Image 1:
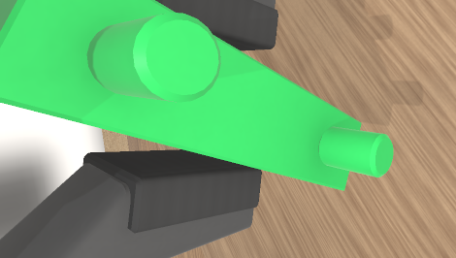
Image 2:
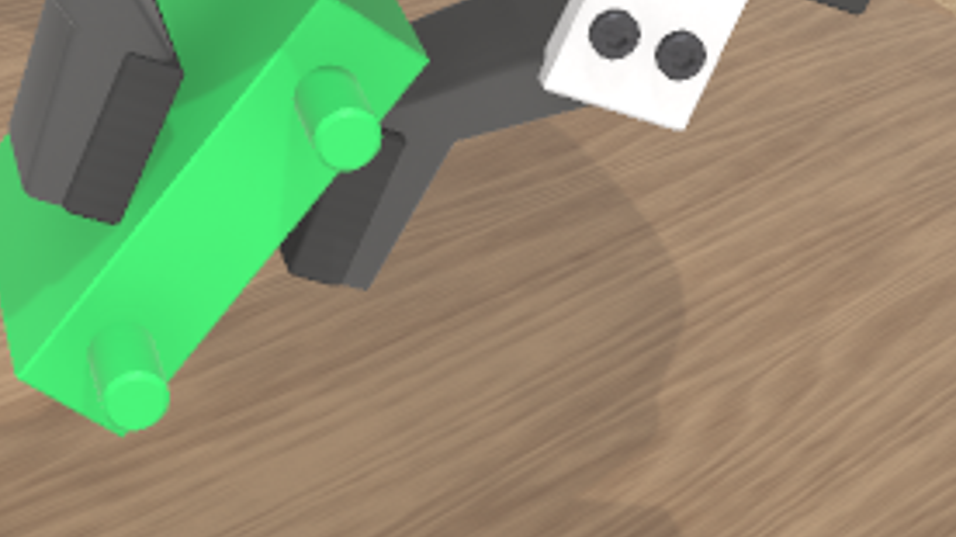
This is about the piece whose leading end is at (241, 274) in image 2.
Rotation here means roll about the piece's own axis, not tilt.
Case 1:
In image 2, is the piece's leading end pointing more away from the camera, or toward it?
toward
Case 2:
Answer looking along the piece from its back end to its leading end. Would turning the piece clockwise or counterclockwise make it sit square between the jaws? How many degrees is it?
15° clockwise
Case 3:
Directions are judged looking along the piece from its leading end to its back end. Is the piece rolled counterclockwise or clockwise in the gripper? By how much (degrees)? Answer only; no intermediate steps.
15° clockwise
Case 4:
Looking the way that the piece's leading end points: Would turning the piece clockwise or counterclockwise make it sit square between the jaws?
clockwise
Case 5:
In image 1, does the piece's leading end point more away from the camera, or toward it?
toward
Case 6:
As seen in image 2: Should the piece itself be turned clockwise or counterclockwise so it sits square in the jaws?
counterclockwise
